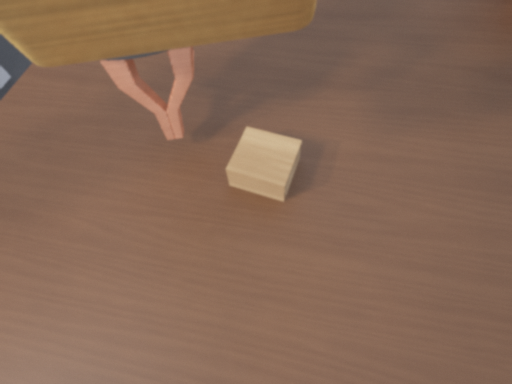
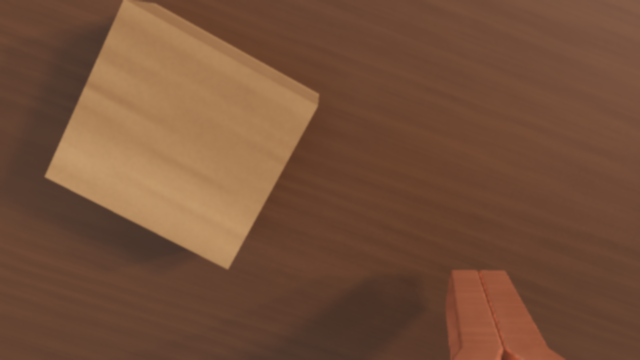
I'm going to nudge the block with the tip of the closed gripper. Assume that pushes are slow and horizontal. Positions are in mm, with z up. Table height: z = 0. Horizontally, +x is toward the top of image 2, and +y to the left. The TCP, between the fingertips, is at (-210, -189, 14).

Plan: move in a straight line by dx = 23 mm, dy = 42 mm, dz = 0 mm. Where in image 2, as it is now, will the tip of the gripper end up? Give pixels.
(255, 175)

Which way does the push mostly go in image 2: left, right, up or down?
left

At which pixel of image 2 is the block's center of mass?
(190, 132)

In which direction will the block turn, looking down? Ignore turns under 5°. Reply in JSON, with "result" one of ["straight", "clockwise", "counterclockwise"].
{"result": "straight"}

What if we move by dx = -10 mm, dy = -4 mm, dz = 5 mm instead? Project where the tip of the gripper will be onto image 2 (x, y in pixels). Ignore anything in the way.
(497, 348)

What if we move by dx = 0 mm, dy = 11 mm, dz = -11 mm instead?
(409, 266)

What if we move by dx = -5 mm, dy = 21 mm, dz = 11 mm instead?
(367, 340)
